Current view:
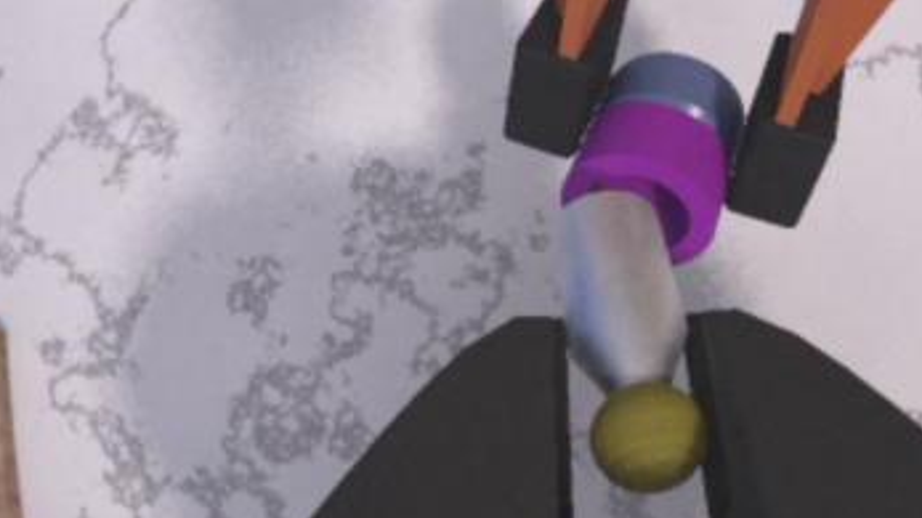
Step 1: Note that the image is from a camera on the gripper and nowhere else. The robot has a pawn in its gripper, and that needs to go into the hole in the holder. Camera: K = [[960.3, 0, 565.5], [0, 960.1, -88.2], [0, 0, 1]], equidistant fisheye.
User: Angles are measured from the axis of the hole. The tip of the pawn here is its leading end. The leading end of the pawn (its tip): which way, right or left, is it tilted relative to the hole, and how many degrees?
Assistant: Left, 24°

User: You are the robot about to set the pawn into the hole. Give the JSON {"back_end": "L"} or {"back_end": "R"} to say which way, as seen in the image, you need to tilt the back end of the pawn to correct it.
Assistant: {"back_end": "L"}

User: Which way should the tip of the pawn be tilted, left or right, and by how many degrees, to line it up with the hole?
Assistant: Right, 24 degrees

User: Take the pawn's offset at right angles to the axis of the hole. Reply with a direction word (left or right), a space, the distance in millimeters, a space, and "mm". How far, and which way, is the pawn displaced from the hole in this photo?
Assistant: left 3 mm

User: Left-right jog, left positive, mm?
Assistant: -3 mm

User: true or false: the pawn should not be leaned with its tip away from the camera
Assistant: true

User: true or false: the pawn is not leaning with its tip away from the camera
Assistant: false

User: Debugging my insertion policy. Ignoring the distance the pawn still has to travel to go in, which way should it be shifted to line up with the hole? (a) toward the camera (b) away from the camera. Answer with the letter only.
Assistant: b

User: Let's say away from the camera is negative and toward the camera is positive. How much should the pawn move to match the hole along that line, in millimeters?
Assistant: -10 mm
